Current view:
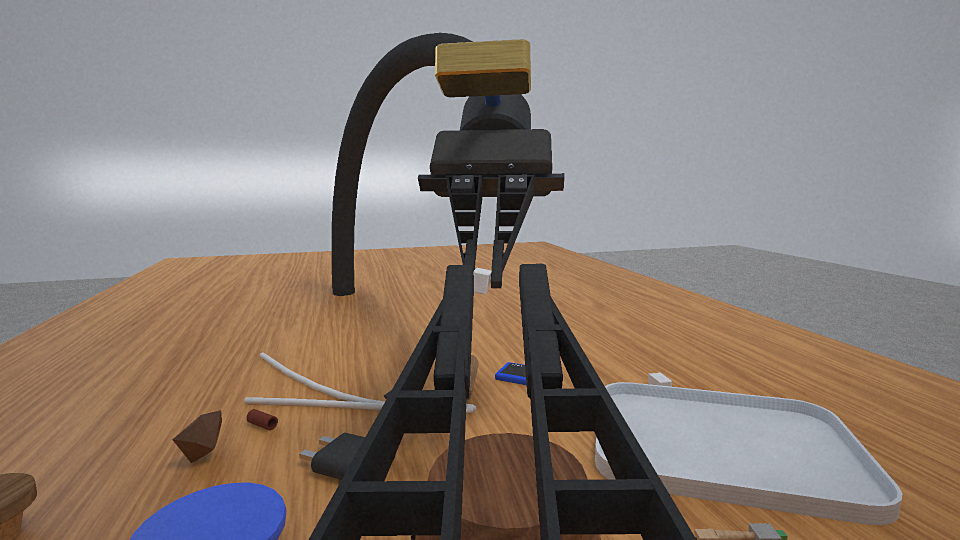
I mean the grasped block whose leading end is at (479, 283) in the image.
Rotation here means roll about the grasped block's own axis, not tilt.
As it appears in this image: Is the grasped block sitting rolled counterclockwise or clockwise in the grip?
Clockwise

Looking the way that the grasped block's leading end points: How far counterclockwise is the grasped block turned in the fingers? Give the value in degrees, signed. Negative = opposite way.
11.7

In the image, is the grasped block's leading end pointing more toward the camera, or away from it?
Toward
